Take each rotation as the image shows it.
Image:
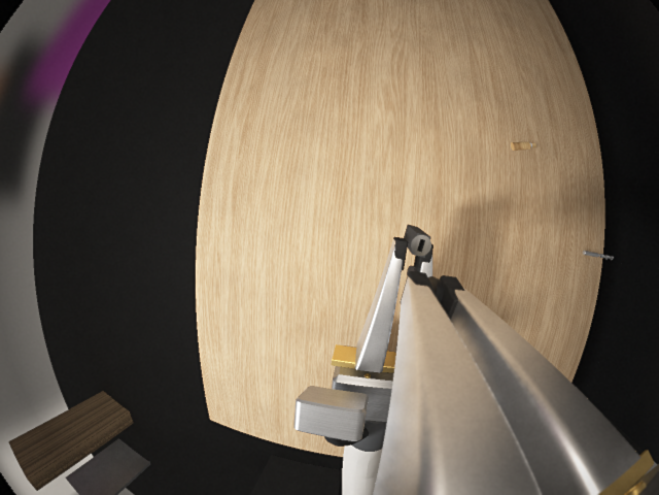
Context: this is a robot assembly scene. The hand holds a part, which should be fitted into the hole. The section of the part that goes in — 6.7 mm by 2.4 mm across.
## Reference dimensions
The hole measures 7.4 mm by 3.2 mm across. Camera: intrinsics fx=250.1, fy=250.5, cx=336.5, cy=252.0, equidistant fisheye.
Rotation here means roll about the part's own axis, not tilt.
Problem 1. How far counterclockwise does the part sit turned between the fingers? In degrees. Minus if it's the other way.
-14
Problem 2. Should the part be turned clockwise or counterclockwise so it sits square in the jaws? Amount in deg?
14 degrees counterclockwise
